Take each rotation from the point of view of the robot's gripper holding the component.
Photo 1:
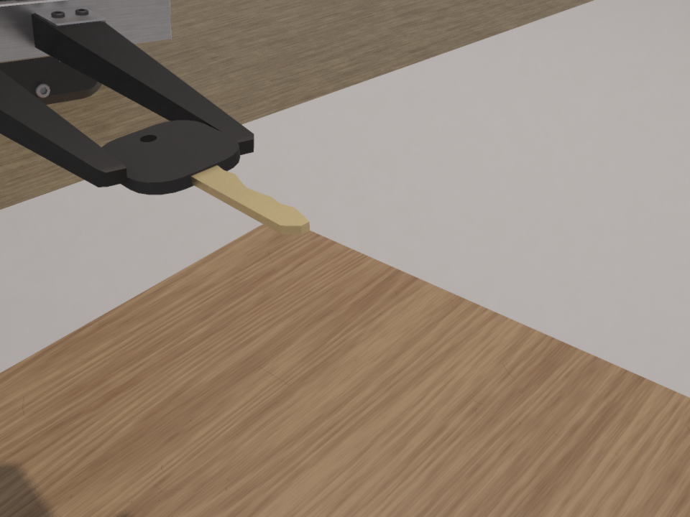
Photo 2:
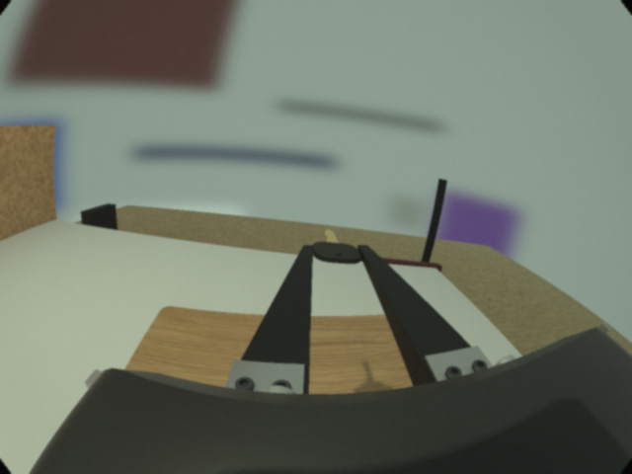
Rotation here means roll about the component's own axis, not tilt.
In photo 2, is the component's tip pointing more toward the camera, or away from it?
away

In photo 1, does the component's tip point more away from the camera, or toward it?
toward

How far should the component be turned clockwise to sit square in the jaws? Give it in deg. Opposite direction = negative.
-7
